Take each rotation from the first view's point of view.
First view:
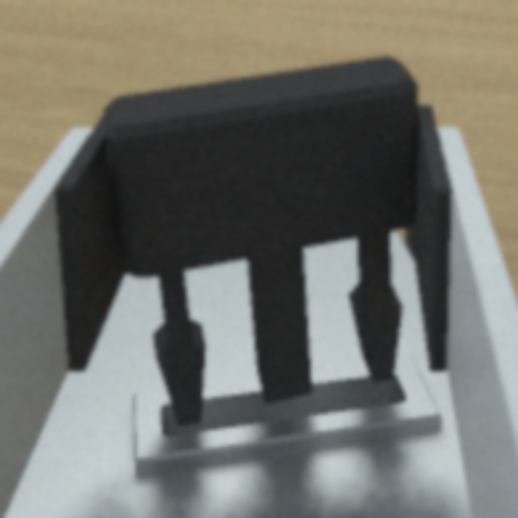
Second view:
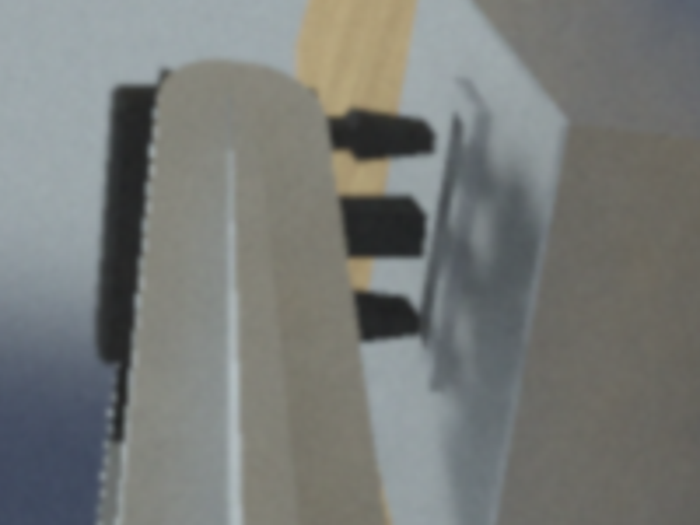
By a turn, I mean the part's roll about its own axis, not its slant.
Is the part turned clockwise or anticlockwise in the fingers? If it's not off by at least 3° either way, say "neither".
anticlockwise

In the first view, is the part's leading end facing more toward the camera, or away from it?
away
